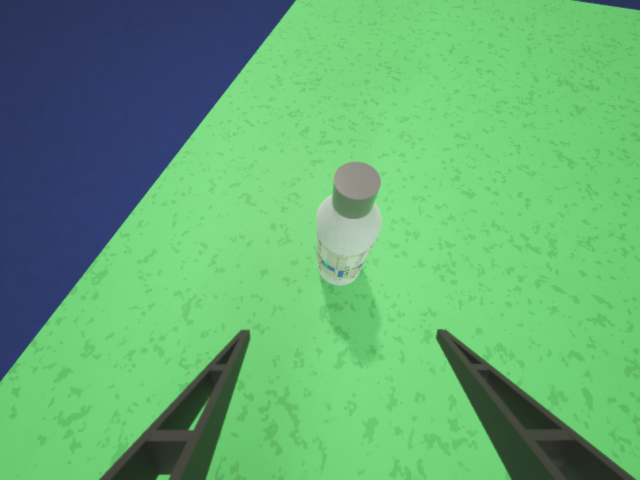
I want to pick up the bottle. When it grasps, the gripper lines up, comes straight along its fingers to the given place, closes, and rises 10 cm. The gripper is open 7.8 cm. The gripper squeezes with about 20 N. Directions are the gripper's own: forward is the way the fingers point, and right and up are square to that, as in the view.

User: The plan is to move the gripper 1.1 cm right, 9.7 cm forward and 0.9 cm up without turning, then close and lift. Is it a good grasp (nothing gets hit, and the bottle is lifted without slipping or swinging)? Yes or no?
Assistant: Yes
